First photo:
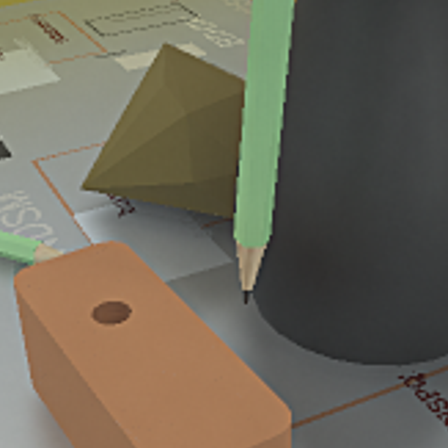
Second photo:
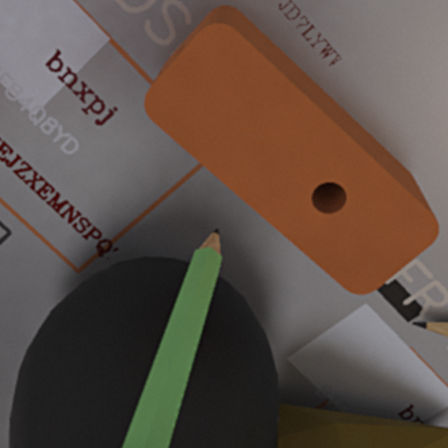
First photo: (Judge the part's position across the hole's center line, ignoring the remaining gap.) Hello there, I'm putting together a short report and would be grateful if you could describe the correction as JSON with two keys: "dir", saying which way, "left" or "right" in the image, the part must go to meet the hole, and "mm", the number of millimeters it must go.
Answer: {"dir": "left", "mm": 28.7}
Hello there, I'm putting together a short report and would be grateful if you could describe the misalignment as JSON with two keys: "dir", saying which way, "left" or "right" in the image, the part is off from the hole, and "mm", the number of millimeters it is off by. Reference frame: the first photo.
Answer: {"dir": "right", "mm": 28.7}
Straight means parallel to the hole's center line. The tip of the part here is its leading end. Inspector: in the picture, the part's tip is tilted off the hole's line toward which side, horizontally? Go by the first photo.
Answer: Left
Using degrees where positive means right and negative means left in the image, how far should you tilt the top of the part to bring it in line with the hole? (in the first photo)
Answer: -4°
